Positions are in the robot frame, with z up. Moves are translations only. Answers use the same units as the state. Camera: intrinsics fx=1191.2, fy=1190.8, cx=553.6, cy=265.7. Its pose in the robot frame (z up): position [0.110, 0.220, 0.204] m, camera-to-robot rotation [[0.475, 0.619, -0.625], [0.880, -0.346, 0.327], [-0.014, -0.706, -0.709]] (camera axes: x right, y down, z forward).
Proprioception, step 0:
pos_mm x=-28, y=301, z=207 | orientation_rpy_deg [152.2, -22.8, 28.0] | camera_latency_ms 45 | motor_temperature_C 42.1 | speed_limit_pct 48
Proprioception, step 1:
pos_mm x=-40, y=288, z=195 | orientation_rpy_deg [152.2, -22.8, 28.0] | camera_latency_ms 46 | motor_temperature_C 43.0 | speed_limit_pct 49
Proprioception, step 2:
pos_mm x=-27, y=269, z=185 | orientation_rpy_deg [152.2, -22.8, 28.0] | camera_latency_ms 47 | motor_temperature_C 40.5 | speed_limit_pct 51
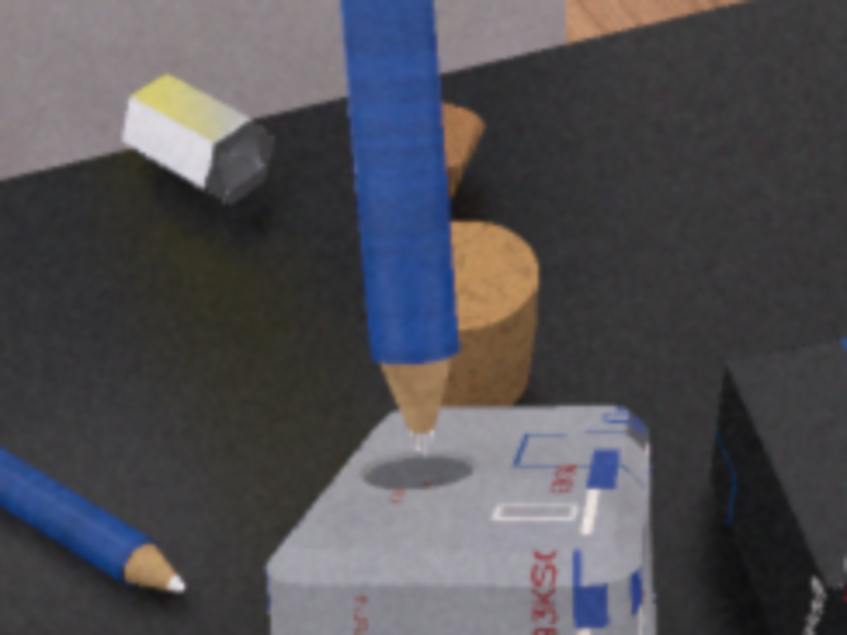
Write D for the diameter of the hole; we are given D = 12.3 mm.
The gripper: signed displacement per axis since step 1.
x=13, y=-19, z=-10

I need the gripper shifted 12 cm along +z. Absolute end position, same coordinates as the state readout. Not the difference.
x=-27, y=269, z=305

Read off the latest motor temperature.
40.5 C
